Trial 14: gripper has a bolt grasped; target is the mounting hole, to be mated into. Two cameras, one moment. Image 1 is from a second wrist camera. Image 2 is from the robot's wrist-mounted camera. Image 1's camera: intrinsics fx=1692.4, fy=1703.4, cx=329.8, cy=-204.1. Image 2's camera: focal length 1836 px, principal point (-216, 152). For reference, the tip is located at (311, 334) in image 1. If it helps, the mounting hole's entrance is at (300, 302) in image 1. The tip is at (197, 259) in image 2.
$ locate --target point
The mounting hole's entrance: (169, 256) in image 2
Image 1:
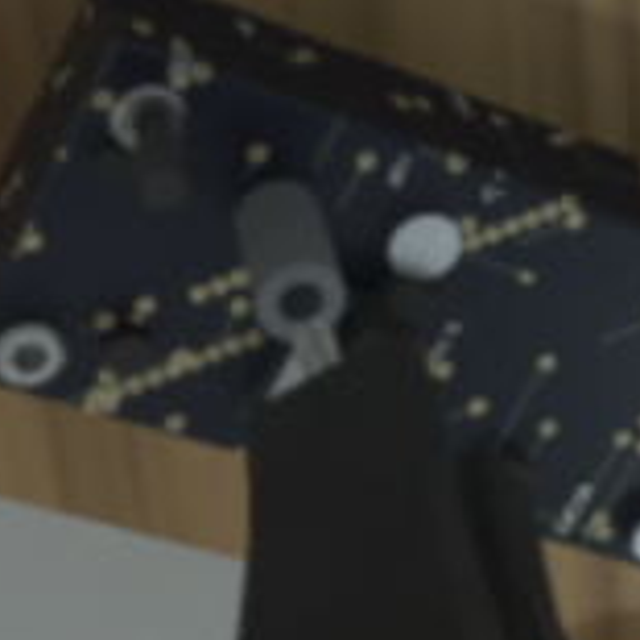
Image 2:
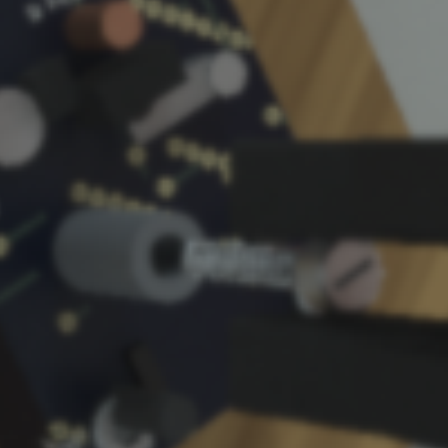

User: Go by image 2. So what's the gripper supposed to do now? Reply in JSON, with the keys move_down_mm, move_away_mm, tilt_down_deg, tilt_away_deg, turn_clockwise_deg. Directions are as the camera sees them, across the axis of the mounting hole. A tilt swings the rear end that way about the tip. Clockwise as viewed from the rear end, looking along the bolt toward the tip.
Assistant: {"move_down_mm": 0.0, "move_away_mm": 0.2, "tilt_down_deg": 0, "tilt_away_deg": 0, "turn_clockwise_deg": 0}
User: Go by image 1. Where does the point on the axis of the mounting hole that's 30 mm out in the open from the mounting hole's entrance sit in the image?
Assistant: (378, 582)
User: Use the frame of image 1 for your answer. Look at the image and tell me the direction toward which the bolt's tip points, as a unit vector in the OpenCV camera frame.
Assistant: [-0.19, -0.34, 0.92]
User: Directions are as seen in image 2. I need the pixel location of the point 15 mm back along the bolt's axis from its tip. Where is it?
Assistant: (315, 270)
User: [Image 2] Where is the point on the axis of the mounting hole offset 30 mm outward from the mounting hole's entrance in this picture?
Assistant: (419, 279)
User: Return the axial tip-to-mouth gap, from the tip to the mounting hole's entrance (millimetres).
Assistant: 4 mm
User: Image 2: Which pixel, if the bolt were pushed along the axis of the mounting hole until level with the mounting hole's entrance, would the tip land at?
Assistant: (167, 256)
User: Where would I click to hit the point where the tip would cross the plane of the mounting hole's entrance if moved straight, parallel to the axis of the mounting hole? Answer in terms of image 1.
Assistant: (302, 301)
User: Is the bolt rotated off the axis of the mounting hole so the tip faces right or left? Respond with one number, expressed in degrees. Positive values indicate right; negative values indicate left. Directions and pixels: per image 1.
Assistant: -0.1
